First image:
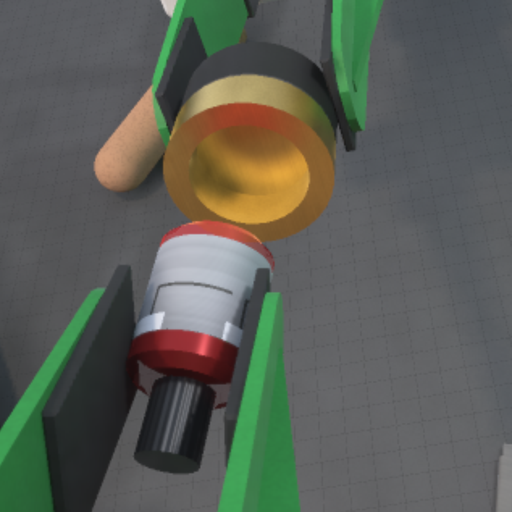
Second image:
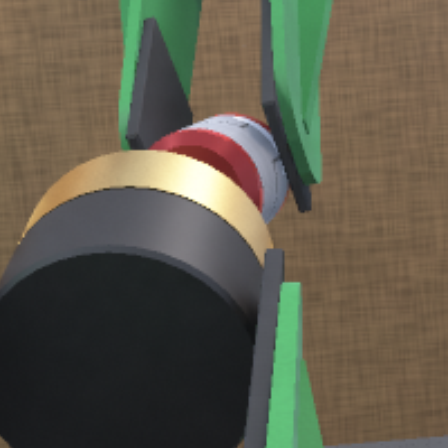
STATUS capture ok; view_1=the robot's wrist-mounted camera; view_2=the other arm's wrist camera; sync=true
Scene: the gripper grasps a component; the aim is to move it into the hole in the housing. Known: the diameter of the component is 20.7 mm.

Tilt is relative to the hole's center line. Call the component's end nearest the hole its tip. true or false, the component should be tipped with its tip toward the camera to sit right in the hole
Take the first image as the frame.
false

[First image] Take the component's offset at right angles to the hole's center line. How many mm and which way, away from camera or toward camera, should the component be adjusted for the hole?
2 mm toward the camera.

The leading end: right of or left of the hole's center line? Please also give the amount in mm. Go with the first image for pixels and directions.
left, 3 mm

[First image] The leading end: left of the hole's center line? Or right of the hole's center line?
left

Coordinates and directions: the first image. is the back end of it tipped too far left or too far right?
left

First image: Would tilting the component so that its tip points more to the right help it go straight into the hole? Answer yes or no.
no

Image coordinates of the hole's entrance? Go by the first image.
(249, 176)

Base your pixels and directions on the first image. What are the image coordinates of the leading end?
(220, 246)

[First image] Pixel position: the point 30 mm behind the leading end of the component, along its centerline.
(181, 403)

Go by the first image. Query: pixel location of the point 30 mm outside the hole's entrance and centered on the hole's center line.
(230, 276)

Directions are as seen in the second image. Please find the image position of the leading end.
(190, 199)

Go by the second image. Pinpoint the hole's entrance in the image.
(149, 263)

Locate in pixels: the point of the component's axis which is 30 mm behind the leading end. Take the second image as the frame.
(240, 168)

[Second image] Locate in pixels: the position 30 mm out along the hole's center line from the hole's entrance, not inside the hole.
(176, 169)

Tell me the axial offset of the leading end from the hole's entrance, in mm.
20 mm

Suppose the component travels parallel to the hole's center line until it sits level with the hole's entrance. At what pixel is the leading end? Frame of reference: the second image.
(174, 267)

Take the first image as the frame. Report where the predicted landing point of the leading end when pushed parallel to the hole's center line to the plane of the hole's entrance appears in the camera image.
(234, 181)

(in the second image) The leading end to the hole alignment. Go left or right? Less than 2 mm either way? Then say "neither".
left

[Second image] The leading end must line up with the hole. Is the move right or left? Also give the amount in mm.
left, 3 mm
